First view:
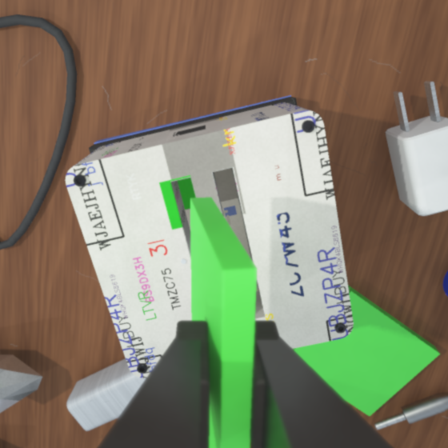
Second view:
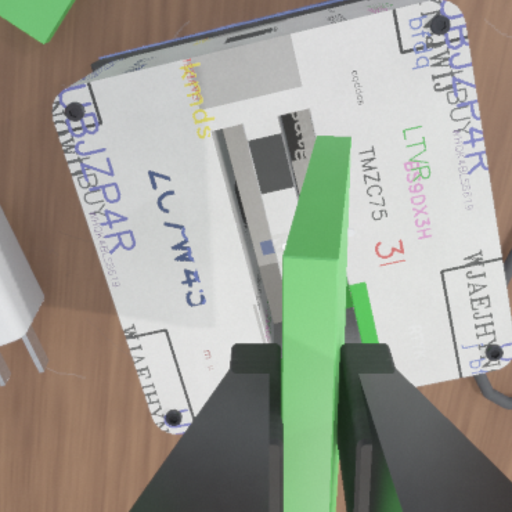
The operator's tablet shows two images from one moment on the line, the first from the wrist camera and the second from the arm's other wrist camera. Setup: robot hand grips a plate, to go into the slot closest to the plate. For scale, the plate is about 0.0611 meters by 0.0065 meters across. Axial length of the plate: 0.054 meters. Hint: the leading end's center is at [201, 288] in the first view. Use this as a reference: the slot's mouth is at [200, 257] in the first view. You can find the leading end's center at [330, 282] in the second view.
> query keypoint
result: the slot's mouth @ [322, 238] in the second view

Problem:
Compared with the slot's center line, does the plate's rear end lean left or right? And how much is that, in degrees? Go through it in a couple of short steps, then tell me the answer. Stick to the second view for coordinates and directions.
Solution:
Leading end at [330, 282]
50 mm back along its center line: [309, 453]
If it were straight, that would be at [360, 449]
The difference has a component of 51.2 px left
At about 7.52 px/mm, that's 51.2 / 7.52 = 6.8 mm
Its rear end leans asin(6.8 / 50) = 8° that way, so its leading end points right
Answer: left, 8°
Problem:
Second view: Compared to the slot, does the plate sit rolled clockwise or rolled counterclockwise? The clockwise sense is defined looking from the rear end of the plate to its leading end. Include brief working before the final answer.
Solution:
Across its leading end, its midline runs from [314, 281] to [346, 283]
Matched to the slot, that would run from [314, 284] to [346, 279]
So it's rolled about 13° clockwise
Answer: clockwise
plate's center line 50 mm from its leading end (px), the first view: [232, 393]
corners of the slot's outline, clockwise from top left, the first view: [170, 182], [190, 177], [227, 325], [209, 328]
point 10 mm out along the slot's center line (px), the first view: [200, 268]
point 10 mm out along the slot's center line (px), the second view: [325, 255]
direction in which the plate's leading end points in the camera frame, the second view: [0.14, -0.30, 0.94]
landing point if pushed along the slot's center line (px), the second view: [322, 236]
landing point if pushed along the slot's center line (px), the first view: [200, 258]
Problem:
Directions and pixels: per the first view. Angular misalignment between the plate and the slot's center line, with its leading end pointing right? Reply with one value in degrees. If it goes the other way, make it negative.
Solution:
-8
